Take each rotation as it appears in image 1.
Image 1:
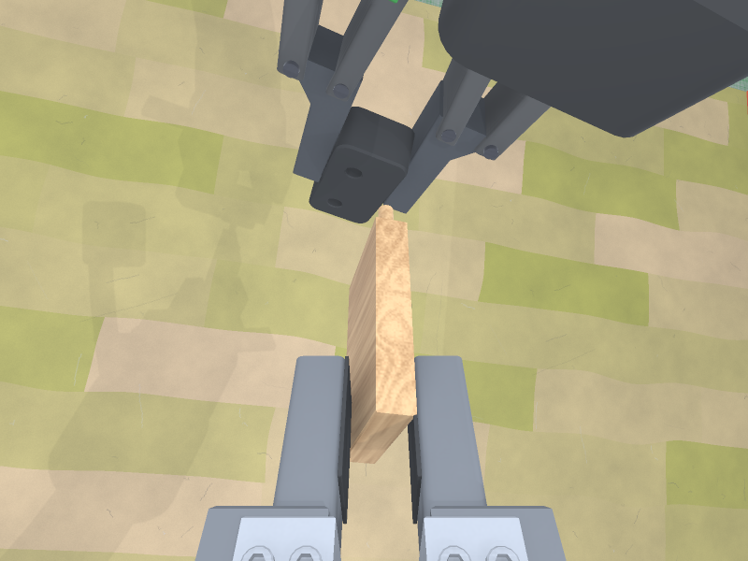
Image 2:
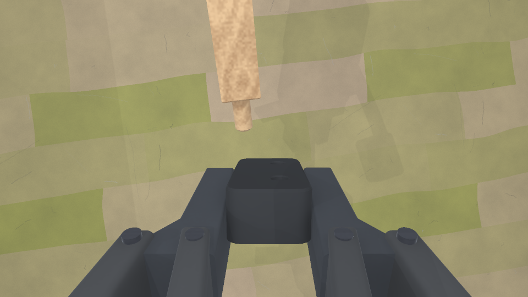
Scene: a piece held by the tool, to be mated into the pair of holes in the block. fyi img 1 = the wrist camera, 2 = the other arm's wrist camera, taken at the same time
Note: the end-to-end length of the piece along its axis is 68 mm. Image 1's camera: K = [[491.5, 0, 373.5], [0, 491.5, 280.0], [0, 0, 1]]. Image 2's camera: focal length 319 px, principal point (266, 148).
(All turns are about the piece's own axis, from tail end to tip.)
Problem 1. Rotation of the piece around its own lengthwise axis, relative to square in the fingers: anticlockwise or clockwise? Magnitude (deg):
15.1 degrees clockwise
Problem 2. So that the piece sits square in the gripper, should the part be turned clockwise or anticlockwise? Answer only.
Anticlockwise
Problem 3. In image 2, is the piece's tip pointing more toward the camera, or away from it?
Away
